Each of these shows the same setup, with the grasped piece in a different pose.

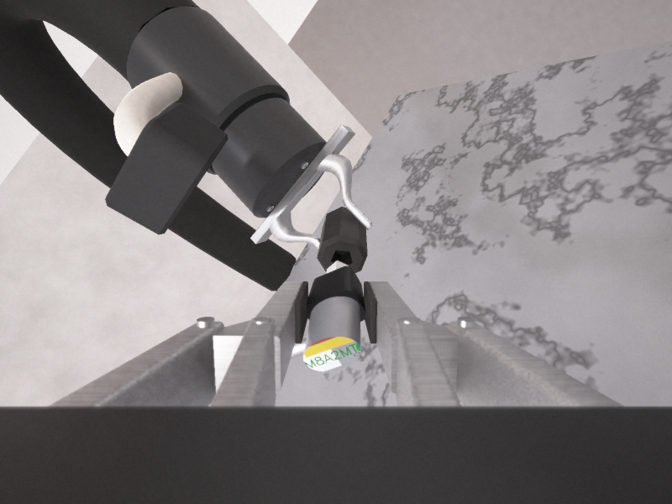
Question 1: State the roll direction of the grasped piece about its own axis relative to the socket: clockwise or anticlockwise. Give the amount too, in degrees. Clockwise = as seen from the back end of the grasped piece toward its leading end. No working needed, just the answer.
Clockwise, 23 degrees
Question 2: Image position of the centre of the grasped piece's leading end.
(338,268)

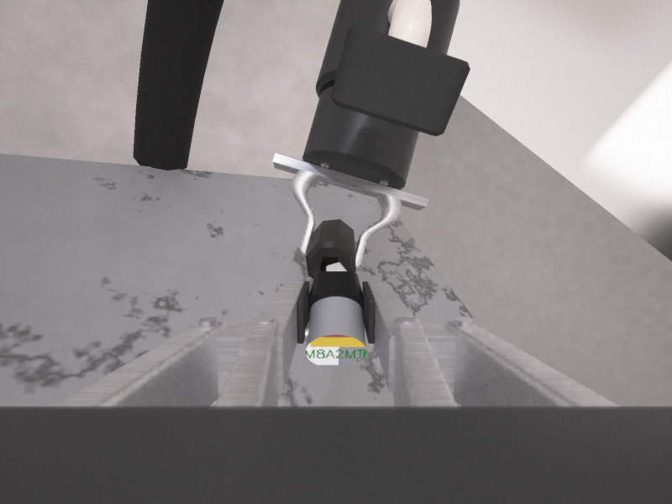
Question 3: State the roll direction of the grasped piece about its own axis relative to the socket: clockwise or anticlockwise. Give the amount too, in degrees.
Anticlockwise, 16 degrees
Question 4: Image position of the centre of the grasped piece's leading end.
(336,270)

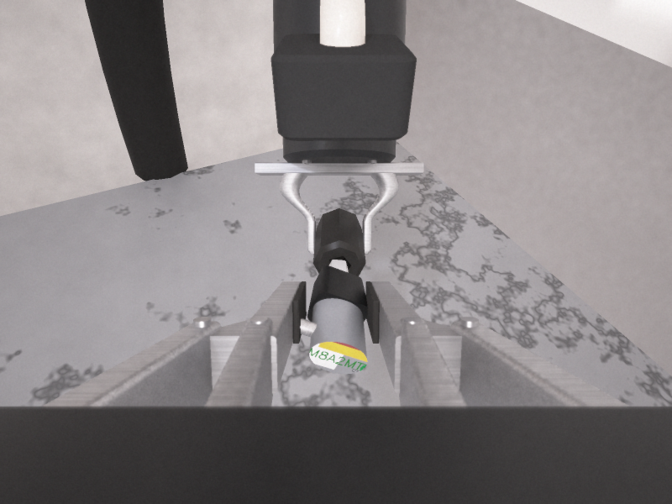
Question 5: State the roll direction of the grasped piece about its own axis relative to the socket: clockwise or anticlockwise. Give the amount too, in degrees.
Clockwise, 24 degrees
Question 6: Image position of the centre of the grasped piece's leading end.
(337,266)

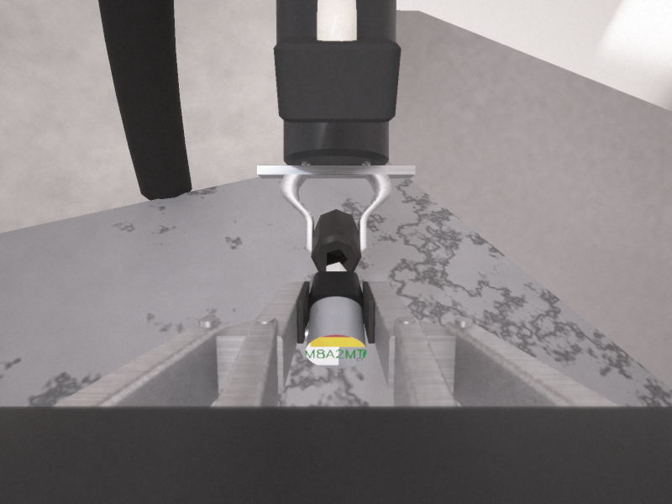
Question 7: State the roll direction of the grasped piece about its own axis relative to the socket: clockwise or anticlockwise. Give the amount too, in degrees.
0 degrees
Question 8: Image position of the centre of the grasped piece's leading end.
(336,270)

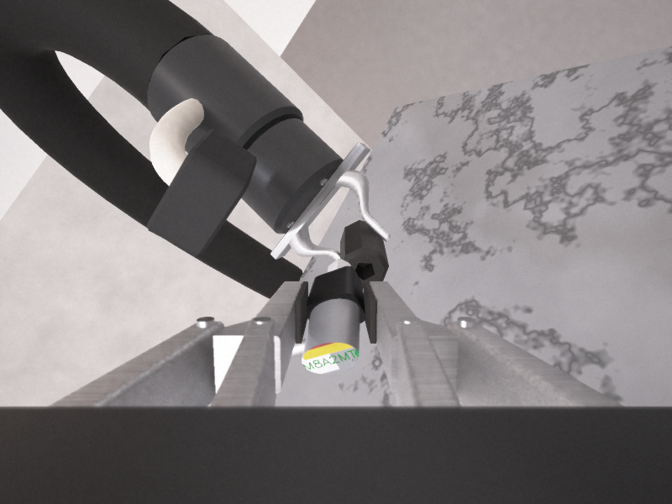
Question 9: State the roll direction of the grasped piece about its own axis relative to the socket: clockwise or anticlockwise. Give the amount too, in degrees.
Clockwise, 27 degrees
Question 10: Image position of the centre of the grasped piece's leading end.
(340,265)

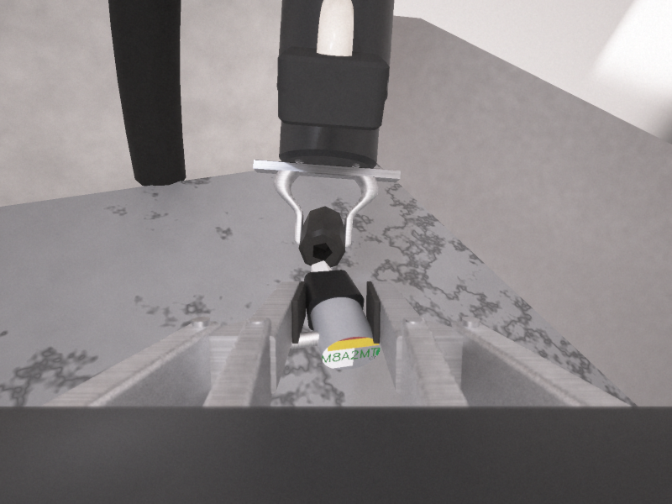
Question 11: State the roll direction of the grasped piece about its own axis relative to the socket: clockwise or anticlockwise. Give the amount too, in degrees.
Anticlockwise, 1 degree
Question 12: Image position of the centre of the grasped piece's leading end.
(319,268)

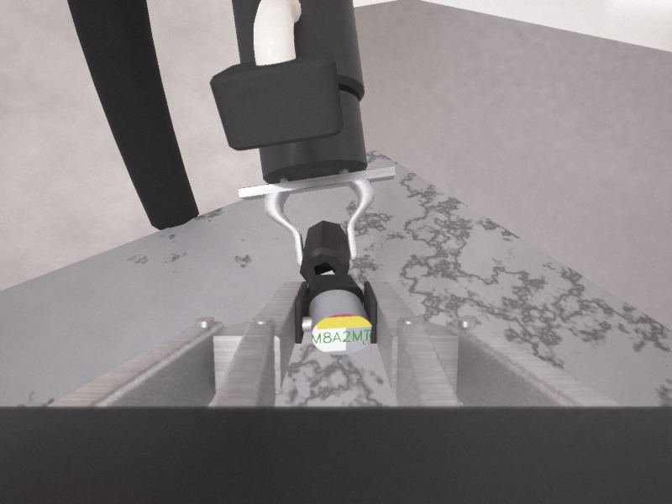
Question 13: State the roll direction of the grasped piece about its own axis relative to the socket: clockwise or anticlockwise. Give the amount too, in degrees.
Clockwise, 8 degrees
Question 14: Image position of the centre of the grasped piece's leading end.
(328,279)

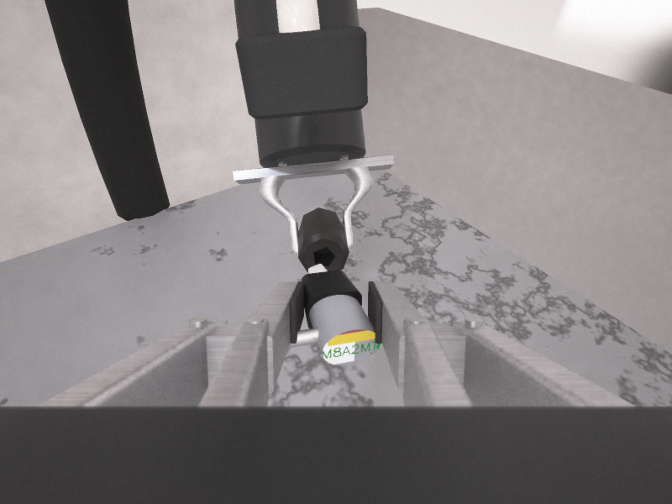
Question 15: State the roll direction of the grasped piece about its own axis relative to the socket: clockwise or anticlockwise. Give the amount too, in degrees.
Clockwise, 6 degrees
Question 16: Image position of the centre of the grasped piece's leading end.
(316,272)
